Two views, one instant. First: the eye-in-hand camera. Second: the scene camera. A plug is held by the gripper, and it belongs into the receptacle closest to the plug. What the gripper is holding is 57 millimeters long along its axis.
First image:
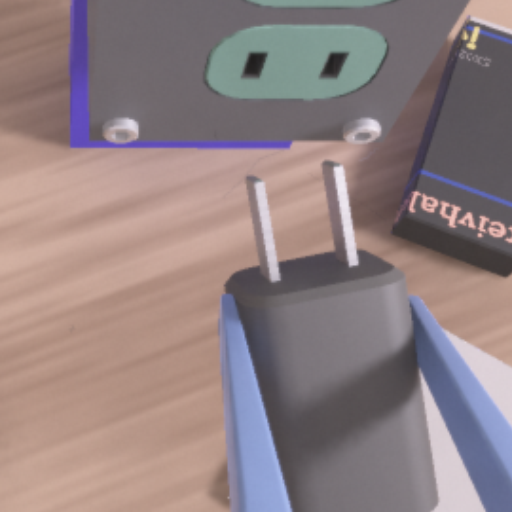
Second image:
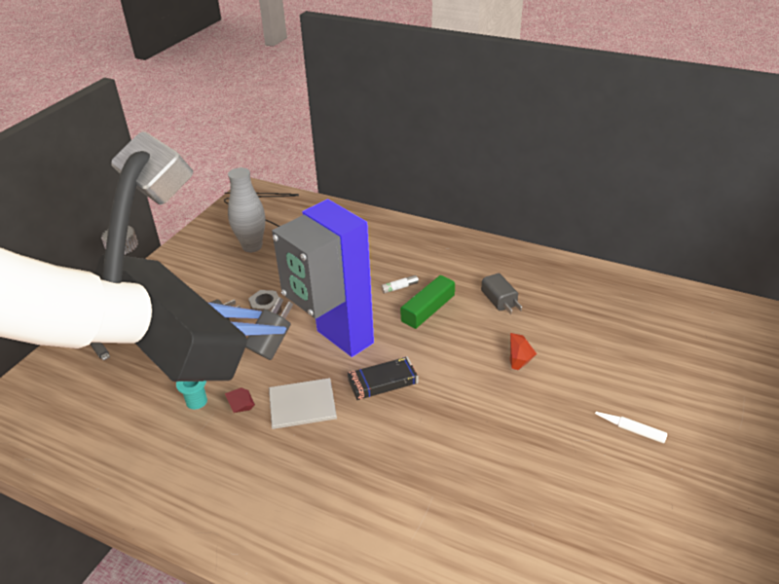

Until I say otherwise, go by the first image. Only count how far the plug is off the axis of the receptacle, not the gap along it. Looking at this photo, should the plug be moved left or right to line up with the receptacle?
It should be moved right.
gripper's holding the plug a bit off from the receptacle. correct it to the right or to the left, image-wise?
to the right
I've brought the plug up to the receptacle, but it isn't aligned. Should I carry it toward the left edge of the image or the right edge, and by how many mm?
The right edge, 2 mm
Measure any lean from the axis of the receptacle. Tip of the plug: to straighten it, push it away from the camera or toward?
Away
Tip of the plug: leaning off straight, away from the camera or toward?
Toward
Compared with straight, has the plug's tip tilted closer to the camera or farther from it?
Closer to the camera.
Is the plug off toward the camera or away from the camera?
away from the camera
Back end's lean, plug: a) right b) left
a
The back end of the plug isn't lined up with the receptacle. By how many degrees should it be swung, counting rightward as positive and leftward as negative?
-3°
